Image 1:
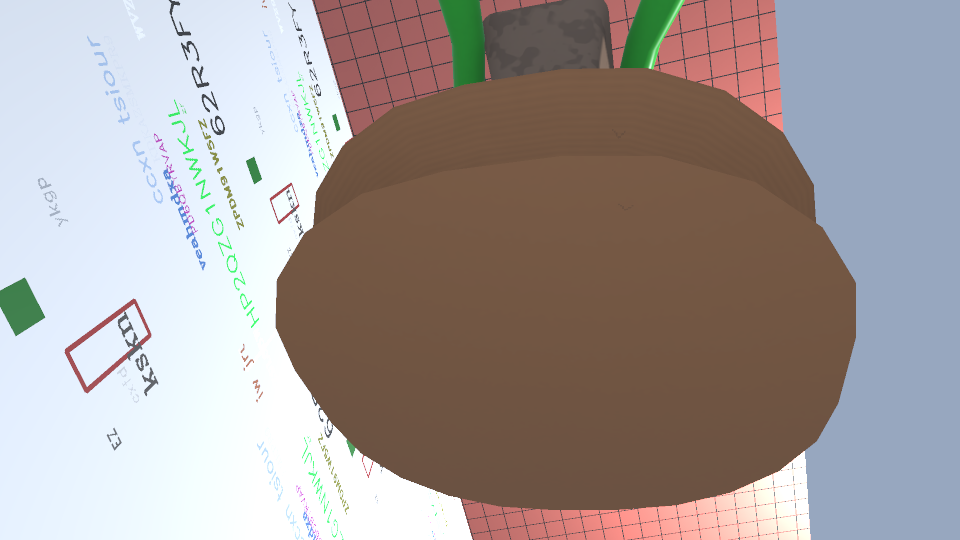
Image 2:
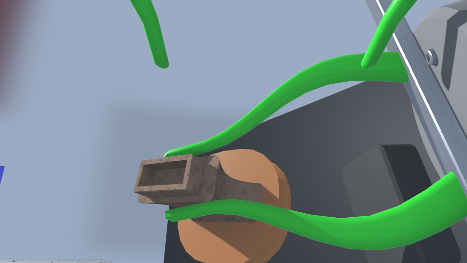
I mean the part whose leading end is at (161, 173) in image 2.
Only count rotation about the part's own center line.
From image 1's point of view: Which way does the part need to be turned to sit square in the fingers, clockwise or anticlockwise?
Clockwise

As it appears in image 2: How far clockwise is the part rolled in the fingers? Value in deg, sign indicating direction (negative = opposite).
+13

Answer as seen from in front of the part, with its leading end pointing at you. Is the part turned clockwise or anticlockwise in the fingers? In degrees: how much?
Clockwise, 13 degrees

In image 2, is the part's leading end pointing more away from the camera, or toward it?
Toward
